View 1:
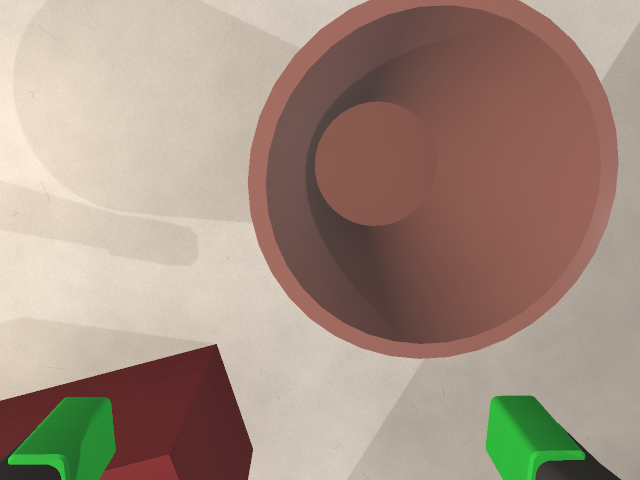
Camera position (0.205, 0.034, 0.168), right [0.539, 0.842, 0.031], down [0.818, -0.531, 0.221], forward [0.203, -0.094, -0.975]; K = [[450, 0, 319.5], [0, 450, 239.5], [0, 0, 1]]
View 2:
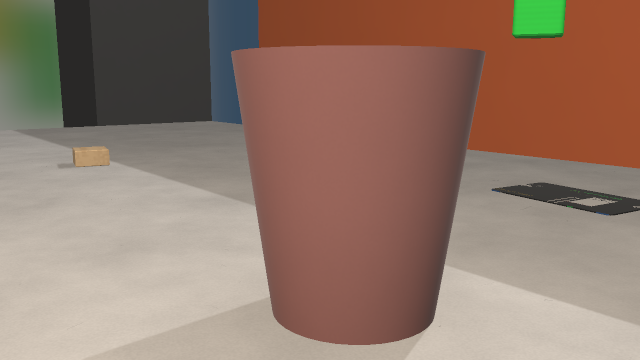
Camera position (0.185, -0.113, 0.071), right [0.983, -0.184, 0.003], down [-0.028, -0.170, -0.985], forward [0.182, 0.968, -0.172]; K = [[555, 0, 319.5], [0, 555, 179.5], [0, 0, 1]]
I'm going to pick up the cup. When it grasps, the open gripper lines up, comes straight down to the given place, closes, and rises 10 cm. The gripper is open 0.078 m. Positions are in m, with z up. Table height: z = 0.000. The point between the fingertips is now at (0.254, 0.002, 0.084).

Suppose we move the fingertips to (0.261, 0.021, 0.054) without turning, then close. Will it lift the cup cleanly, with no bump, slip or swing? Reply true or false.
false
